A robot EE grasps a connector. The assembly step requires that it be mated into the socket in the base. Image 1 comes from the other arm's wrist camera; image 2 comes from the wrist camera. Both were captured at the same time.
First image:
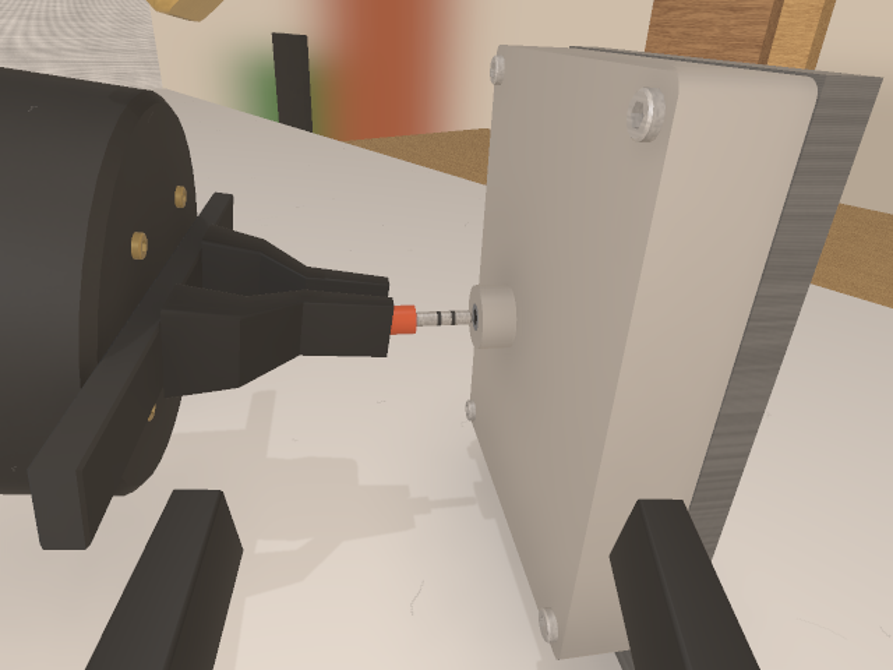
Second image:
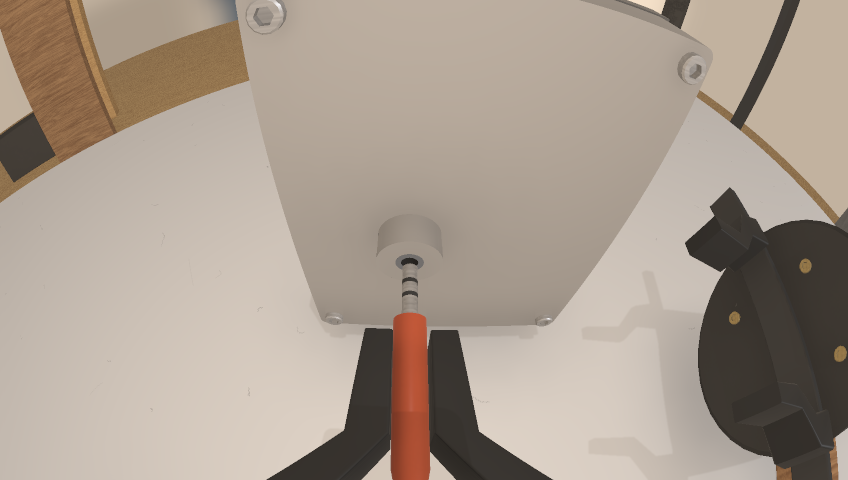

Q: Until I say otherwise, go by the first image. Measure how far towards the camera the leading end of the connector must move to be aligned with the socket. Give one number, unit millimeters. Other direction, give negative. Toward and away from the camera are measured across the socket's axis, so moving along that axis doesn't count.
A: -0.1
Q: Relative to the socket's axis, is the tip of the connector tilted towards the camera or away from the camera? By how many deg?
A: 0°
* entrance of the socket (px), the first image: [475, 317]
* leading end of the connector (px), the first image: [471, 317]
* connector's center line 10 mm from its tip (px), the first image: [431, 318]
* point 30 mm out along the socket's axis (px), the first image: [352, 321]
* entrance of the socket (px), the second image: [409, 262]
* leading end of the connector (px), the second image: [409, 266]
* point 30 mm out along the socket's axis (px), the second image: [408, 388]
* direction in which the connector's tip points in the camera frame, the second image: [-0.01, -0.77, 0.64]
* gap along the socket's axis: 1.1 mm
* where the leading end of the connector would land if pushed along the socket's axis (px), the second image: [410, 262]
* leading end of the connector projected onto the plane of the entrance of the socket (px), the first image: [475, 317]
